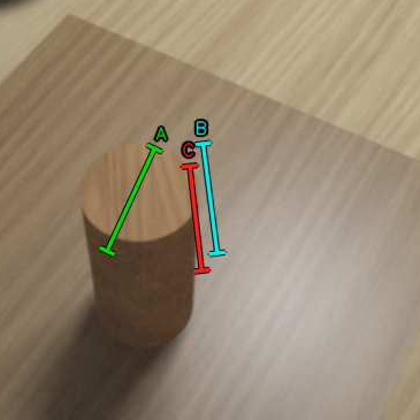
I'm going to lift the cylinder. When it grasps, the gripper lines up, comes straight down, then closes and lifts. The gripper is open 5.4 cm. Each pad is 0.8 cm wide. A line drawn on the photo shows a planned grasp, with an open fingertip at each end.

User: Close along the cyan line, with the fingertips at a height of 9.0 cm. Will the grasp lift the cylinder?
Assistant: No.
